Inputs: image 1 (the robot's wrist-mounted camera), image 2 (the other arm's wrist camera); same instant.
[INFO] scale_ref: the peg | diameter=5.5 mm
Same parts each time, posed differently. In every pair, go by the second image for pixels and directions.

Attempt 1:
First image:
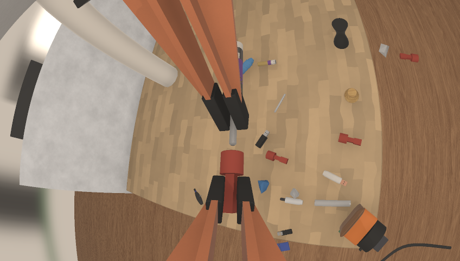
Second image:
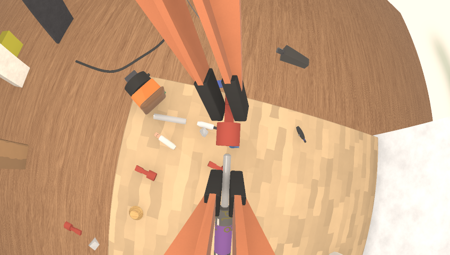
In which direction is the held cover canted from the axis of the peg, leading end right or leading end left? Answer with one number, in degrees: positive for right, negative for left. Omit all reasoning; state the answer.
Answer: 0
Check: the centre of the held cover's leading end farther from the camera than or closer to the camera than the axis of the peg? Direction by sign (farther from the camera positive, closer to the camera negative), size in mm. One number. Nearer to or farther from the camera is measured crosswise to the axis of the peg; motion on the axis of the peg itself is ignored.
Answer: 0
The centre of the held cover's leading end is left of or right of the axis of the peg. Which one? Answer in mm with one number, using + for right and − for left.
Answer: 0
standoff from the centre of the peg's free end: 6 mm

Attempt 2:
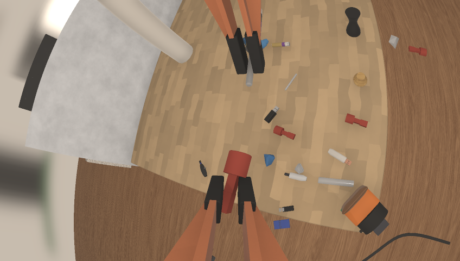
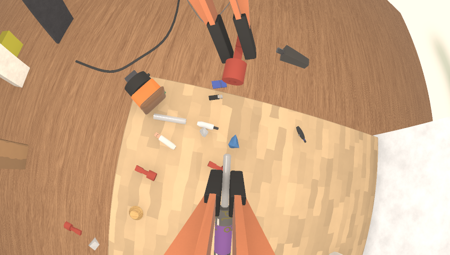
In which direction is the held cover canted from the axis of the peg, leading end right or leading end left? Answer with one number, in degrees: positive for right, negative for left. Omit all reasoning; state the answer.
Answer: -9
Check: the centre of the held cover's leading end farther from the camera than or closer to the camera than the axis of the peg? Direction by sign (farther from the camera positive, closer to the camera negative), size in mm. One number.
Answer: 4
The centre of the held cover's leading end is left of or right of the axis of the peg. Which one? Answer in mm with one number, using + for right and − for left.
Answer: 1
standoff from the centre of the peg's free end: 55 mm
